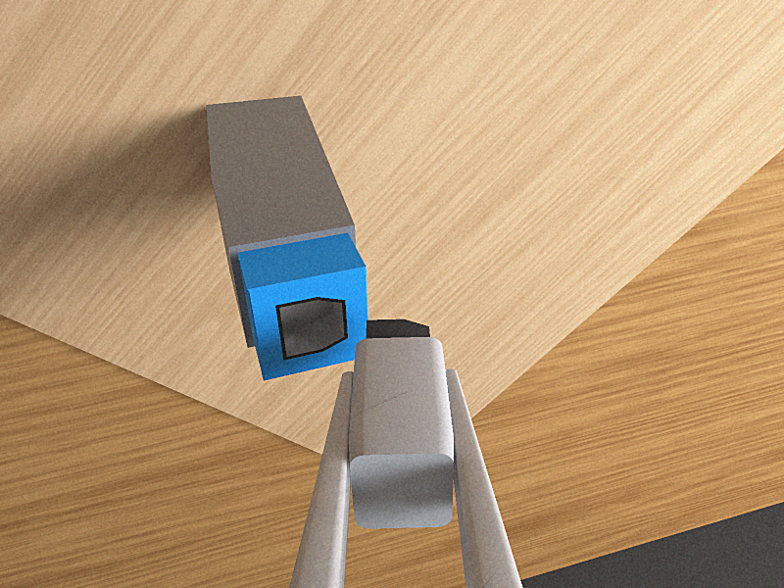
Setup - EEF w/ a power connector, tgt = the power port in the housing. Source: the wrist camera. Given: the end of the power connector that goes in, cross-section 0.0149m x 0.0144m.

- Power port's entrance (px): [313, 326]
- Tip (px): [398, 344]
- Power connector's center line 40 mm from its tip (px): [402, 473]
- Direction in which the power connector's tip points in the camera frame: [-0.01, -0.52, 0.85]
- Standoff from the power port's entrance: 11 mm
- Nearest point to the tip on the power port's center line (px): [324, 355]
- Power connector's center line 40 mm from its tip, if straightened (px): [467, 476]
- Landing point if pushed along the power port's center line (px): [384, 317]
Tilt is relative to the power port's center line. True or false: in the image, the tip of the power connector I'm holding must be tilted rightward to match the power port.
False
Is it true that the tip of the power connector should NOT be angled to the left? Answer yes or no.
no
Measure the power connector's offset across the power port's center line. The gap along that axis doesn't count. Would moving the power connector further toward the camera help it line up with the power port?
Yes
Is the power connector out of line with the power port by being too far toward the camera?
No
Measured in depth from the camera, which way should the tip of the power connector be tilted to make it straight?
Toward the camera
